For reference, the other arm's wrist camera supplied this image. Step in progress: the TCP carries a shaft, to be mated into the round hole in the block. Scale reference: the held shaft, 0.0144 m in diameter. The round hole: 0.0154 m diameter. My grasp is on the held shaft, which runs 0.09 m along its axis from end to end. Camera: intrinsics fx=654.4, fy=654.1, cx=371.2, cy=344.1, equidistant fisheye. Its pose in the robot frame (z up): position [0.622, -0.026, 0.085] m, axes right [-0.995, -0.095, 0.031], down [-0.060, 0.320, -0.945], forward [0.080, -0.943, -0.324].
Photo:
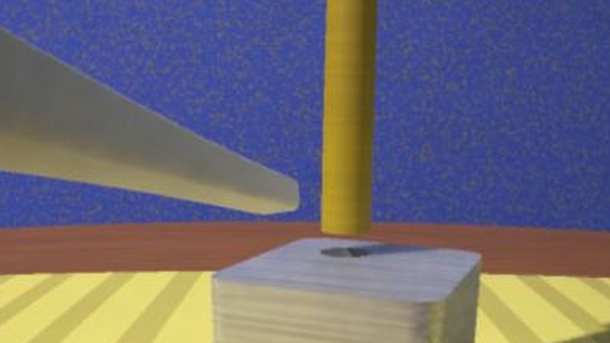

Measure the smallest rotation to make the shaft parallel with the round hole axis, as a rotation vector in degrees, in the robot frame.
[0, 0, 0]
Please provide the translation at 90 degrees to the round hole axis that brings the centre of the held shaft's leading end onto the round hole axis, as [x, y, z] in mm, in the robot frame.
[0.0, -0.3, 0.0]
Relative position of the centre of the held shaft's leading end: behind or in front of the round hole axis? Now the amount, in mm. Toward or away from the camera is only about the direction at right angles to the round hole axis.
Unclear from this view: probably between 5.0 mm in front and 6.0 mm behind. I'd look again from closer, or from another side.
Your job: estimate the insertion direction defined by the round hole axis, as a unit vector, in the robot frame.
[0.00, 0.00, -1.00]
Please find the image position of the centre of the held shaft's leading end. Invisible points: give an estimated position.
(346, 230)
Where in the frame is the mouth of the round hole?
(345, 252)
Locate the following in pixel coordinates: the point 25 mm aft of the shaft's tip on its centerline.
(348, 145)
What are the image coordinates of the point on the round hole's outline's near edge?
(345, 257)
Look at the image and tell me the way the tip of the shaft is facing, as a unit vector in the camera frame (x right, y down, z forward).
[-0.03, 0.95, 0.32]
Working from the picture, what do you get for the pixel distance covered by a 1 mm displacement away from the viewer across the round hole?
0.6
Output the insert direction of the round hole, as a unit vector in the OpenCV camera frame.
[-0.03, 0.95, 0.32]
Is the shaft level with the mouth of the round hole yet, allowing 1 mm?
No
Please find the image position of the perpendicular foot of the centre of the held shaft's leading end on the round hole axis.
(346, 230)
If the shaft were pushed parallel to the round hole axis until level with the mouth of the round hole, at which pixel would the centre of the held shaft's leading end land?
(345, 252)
